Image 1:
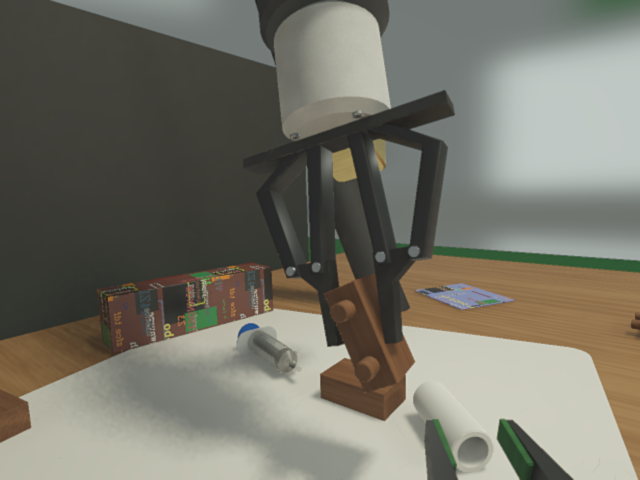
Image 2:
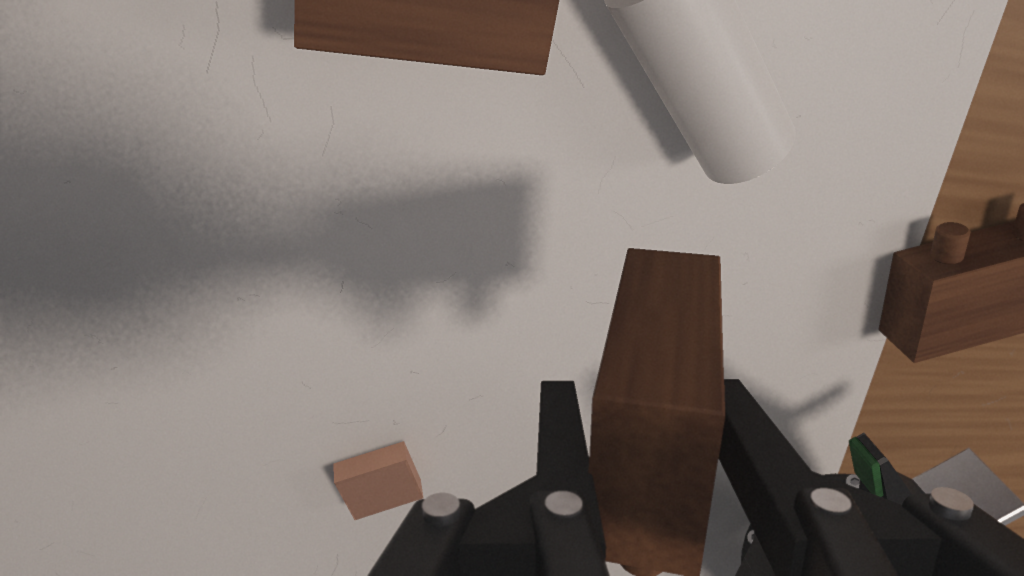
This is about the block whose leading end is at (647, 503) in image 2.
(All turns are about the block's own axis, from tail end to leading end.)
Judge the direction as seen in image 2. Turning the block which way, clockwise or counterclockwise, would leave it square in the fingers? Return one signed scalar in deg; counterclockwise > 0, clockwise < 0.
14

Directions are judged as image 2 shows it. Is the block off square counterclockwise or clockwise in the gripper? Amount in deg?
14° clockwise
